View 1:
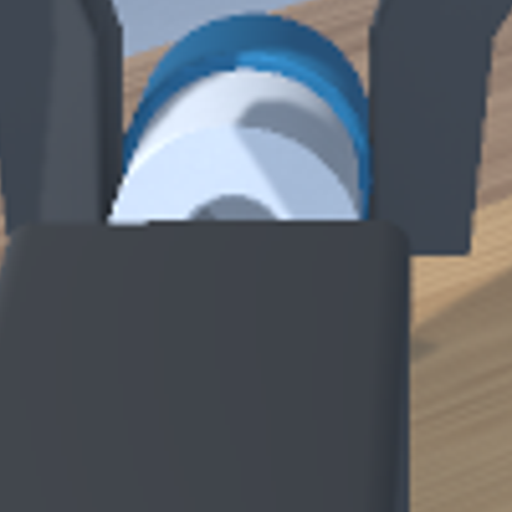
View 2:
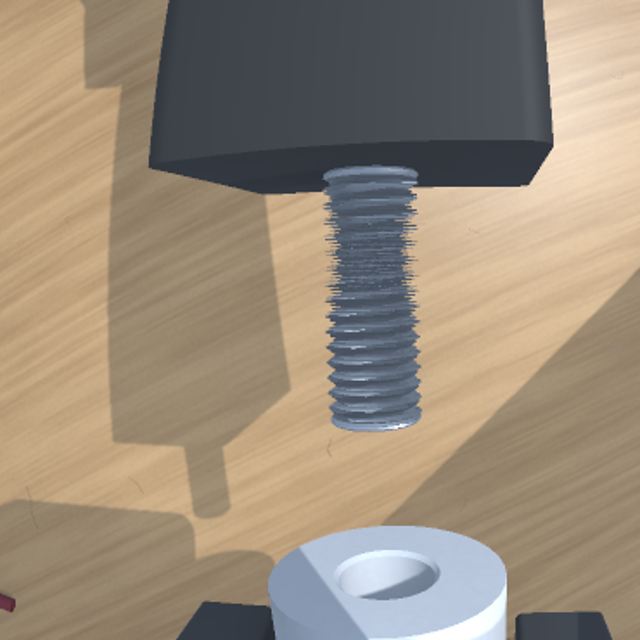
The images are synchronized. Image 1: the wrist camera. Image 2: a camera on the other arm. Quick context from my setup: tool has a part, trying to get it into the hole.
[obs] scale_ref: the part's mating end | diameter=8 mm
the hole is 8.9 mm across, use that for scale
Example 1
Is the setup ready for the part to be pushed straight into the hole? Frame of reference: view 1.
Yes. It's lined up and straight, so guide it straight in.

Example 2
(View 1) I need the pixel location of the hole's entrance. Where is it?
[233, 249]

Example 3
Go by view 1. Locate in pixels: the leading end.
[227, 308]

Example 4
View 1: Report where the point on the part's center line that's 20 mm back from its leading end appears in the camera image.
[212, 406]

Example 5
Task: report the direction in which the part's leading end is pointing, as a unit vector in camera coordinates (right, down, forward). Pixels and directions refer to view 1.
[0.01, -0.36, 0.93]

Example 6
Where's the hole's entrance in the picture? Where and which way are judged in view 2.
[386, 573]

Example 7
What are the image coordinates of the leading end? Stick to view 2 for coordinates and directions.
[376, 420]

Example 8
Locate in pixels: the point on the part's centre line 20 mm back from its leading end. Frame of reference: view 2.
[370, 181]

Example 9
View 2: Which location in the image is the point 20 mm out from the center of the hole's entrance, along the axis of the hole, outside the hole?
[376, 354]

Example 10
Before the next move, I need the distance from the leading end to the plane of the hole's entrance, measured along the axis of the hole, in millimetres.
14.3

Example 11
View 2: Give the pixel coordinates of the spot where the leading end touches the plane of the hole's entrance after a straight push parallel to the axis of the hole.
[384, 571]

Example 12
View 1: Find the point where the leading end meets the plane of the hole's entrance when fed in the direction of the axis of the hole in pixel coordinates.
[237, 252]

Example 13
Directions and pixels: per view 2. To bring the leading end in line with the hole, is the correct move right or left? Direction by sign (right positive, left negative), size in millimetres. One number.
0.2

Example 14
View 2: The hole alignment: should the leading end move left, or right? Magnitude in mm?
0.2 mm right

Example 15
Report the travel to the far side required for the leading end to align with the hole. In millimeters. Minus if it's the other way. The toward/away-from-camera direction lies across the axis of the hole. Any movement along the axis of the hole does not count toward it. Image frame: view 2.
-0.3
